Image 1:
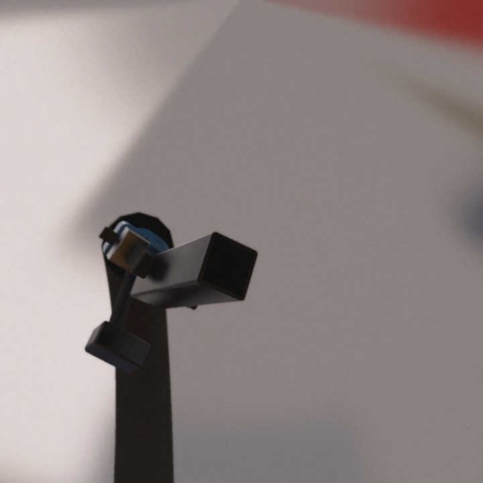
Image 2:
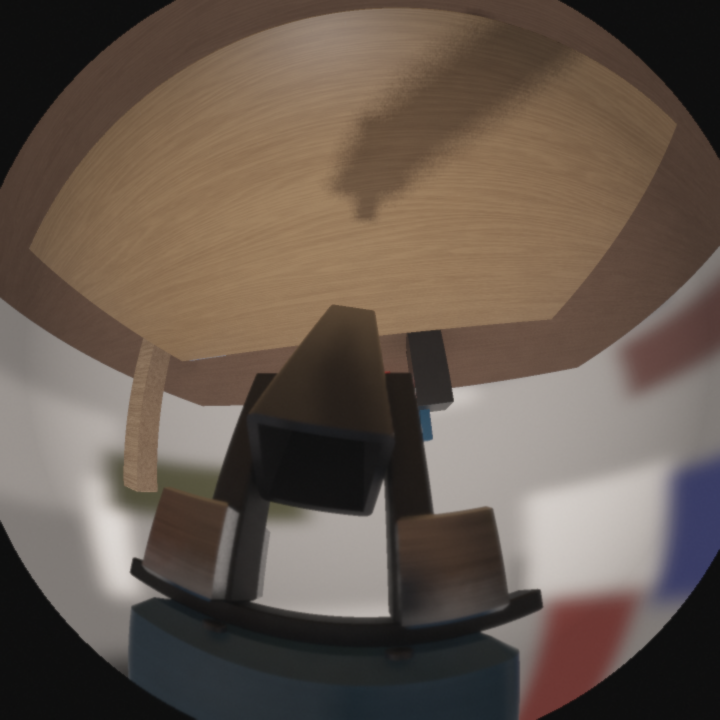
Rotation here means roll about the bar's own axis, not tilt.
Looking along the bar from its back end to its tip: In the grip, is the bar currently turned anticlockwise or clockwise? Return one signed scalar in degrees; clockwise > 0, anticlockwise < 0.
10

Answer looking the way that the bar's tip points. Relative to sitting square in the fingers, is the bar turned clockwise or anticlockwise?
clockwise

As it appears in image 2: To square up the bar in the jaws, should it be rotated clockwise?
no

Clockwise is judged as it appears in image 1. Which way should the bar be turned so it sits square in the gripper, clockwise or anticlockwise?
clockwise
